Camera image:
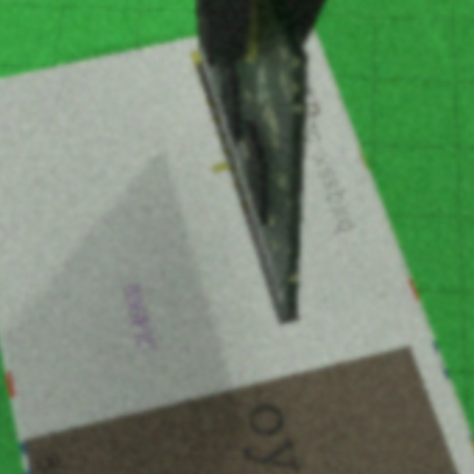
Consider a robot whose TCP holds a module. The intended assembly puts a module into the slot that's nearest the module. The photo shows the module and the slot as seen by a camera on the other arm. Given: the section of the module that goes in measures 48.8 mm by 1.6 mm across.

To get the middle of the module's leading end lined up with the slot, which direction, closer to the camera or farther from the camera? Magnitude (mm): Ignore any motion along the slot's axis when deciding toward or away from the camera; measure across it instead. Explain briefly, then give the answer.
Lower end at (245, 176), slot at (244, 184)
Gap along the axis ≈ 11.8 mm
Pushed straight in, it lands at (245, 220)
Its miss has a component of 36.9 px closer to the camera
Scale that way ≈ 5.45 px/mm
Offset = 36.9 / 5.45 = 6.8 mm
So: 6.8 mm farther

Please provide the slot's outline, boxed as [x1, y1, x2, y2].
[194, 59, 300, 325]

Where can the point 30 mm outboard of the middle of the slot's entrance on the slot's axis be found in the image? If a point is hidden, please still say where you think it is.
(243, 59)
